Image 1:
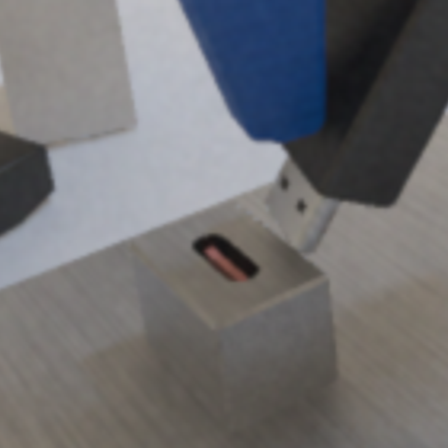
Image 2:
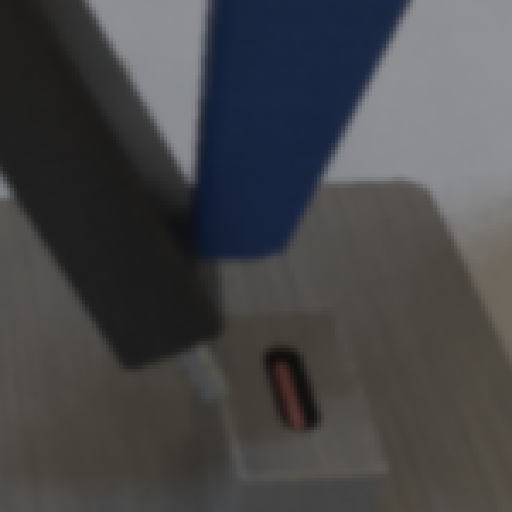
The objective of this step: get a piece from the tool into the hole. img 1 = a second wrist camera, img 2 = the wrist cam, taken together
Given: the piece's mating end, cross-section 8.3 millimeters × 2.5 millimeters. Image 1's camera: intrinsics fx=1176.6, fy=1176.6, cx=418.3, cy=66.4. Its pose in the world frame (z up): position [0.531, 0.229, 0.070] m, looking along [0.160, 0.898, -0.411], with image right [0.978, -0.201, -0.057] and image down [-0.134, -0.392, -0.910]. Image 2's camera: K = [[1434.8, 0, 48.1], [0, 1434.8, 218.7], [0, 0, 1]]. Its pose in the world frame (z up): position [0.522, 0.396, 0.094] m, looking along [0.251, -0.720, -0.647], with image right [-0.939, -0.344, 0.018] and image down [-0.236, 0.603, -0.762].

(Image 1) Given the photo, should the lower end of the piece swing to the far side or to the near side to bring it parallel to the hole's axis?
Far side
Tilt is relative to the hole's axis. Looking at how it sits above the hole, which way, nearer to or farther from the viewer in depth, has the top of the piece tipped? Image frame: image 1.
Away from the viewer
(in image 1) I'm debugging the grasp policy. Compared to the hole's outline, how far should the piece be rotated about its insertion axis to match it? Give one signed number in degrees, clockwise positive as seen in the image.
-6°
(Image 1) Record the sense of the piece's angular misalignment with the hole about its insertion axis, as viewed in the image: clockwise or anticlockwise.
clockwise
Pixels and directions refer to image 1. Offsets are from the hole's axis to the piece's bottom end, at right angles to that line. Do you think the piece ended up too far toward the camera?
No
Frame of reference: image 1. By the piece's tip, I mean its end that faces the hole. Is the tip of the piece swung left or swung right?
It's swung left.
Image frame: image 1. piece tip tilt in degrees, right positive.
-31
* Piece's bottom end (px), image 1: (288, 228)
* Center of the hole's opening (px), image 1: (225, 257)
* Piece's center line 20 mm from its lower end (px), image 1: (389, 32)
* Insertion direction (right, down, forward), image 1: [0.06, 0.91, 0.41]
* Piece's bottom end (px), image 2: (214, 369)
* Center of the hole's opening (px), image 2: (291, 387)
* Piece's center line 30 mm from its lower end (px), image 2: (23, 49)
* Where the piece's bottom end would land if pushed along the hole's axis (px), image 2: (213, 379)
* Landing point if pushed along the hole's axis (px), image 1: (289, 238)
